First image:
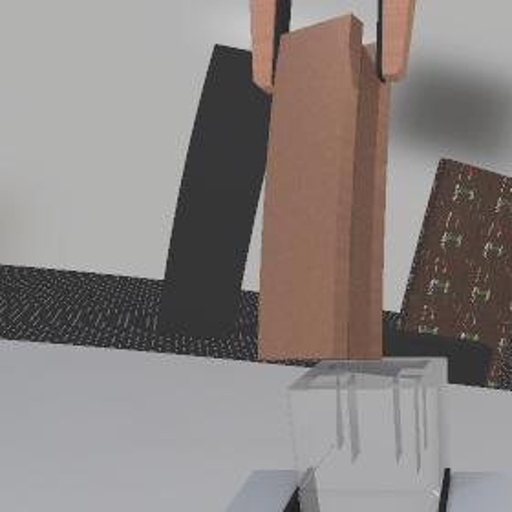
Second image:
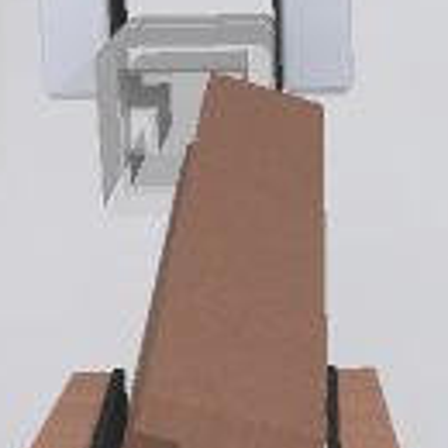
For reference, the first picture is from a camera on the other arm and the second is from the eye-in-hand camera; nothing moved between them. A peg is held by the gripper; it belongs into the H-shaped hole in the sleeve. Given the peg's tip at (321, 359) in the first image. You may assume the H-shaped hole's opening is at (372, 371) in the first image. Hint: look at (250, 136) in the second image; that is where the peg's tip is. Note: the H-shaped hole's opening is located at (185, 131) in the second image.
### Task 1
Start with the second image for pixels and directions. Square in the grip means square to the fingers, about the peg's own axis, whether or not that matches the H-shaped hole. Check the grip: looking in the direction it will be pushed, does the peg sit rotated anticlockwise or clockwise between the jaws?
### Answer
It sits rotated clockwise between the jaws.
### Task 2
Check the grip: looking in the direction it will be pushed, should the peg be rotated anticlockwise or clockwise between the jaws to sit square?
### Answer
It should be rotated anticlockwise between the jaws.
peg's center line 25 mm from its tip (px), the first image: (323, 242)
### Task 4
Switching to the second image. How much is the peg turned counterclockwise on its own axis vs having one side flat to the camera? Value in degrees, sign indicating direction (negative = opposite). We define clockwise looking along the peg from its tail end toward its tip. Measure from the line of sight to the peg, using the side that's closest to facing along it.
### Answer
-11
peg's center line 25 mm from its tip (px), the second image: (241, 220)
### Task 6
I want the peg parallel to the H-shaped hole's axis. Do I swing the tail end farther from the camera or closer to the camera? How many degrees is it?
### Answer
13° closer
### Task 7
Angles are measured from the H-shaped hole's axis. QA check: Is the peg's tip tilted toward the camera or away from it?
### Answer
The tip is tilted 13° toward the camera.
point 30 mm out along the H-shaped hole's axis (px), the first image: (367, 225)
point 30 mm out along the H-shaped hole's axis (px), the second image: (162, 188)
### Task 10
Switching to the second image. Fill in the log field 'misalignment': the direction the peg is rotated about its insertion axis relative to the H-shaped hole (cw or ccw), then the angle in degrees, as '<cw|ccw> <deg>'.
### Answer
cw 19
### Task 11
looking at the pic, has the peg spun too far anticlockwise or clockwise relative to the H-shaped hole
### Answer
clockwise
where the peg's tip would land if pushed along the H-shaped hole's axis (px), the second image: (251, 131)
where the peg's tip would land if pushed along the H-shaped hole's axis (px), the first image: (321, 372)
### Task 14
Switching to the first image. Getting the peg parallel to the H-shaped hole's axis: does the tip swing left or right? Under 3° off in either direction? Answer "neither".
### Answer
right
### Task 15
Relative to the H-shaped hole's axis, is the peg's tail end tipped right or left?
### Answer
right
